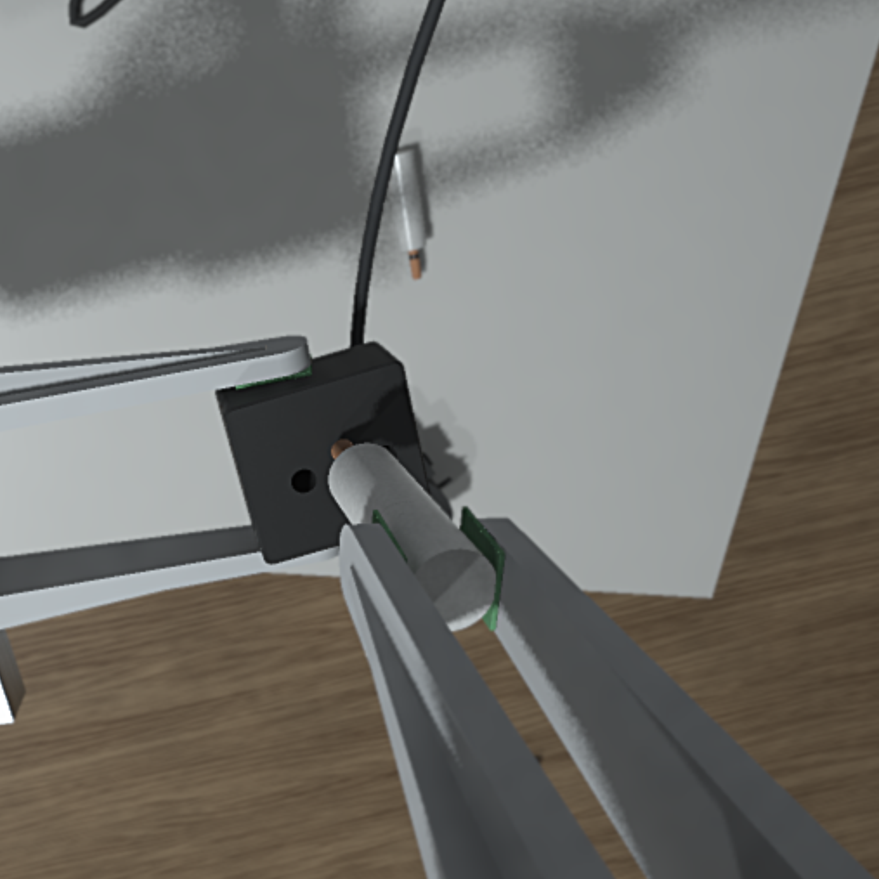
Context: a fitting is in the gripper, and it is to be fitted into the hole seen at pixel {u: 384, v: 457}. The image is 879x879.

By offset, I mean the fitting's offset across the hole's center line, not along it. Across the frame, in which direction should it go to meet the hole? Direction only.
right
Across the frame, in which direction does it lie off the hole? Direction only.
left
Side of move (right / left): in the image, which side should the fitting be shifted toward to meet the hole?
Right
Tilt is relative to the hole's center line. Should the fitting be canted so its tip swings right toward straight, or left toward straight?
Right
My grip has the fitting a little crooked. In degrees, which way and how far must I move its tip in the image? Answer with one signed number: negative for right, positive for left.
-2.1°
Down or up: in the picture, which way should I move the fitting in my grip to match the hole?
down
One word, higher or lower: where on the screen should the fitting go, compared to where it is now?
lower
